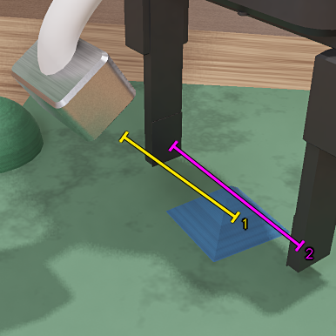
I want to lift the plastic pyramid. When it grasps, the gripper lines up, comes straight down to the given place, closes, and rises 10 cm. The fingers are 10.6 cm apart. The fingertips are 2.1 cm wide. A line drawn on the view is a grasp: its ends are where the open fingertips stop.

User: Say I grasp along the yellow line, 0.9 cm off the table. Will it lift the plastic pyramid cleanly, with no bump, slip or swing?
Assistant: No.
